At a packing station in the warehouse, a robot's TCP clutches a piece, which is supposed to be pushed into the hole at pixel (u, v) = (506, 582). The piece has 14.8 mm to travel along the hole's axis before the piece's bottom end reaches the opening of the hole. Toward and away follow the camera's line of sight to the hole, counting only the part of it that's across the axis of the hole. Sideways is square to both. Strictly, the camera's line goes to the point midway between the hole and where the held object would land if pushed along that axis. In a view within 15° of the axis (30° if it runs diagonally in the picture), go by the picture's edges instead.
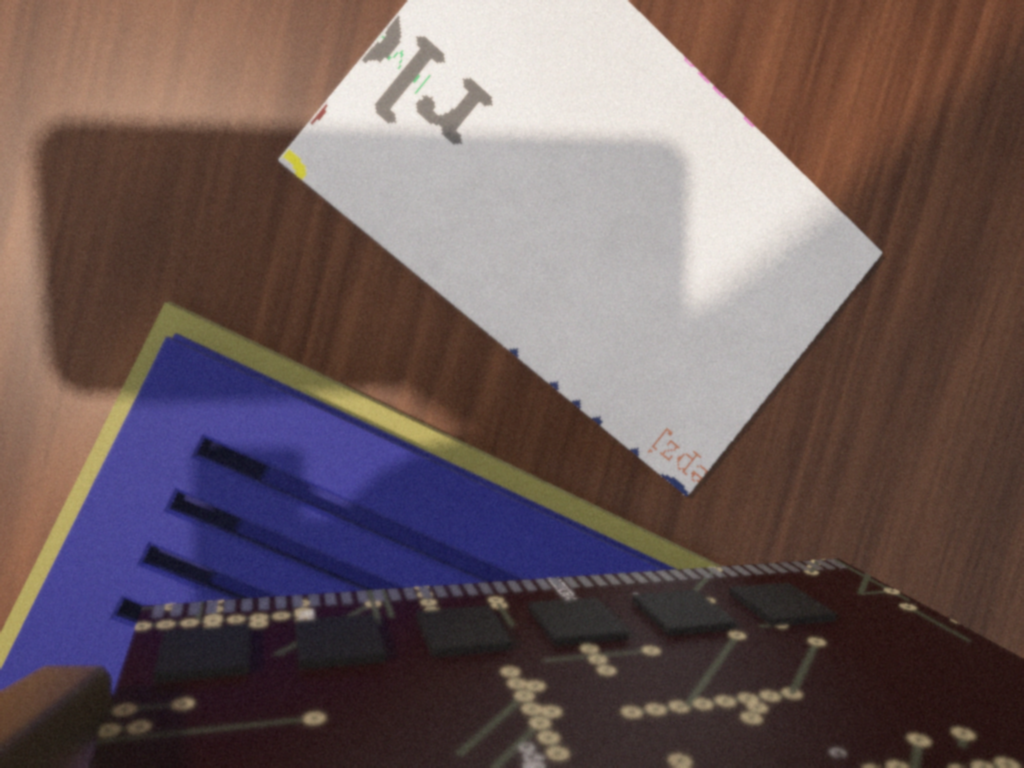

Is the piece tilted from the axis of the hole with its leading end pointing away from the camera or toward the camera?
Toward
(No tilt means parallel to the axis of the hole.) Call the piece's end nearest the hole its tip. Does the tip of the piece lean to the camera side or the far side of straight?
It leans to the camera side, by 3.3°.
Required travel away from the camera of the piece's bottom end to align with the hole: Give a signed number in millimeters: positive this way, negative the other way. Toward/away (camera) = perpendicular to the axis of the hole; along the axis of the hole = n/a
4
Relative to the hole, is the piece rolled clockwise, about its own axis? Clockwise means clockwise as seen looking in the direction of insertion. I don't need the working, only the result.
No
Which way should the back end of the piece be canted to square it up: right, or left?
It should be canted left.
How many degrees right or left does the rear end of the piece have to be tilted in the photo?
4.1° left.
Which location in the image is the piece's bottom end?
x=530, y=584
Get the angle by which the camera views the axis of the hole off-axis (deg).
23.3
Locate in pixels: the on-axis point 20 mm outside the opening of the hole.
x=533, y=637
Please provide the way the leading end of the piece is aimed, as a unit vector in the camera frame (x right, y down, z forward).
[-0.27, -0.15, 0.95]
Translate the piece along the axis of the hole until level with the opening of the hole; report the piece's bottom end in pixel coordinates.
x=510, y=549
